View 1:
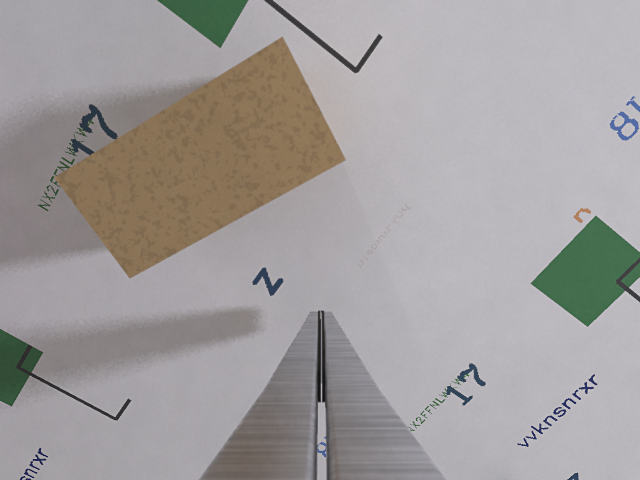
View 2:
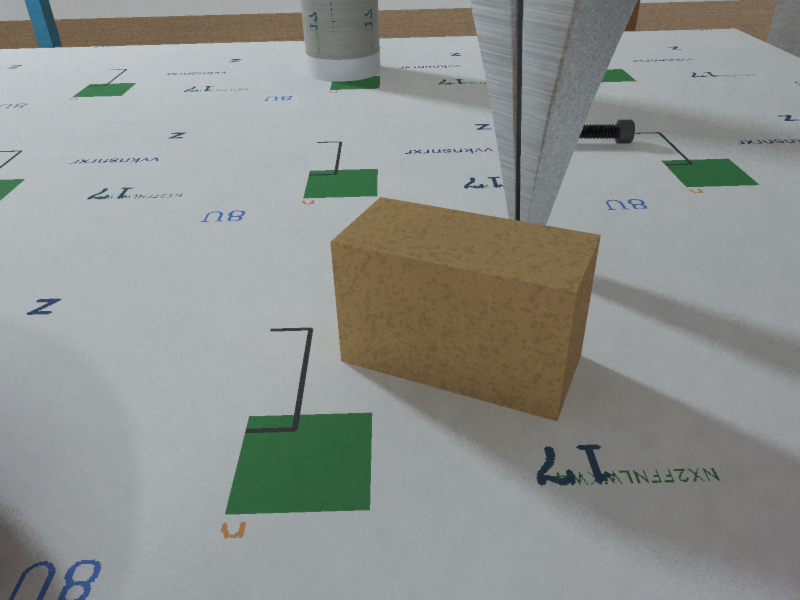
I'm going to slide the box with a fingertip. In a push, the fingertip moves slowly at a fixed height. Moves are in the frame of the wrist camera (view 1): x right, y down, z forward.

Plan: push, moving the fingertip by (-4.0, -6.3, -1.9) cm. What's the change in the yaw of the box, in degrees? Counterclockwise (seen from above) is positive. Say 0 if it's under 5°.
-28

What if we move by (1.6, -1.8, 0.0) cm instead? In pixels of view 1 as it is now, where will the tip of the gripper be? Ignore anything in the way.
(365, 274)
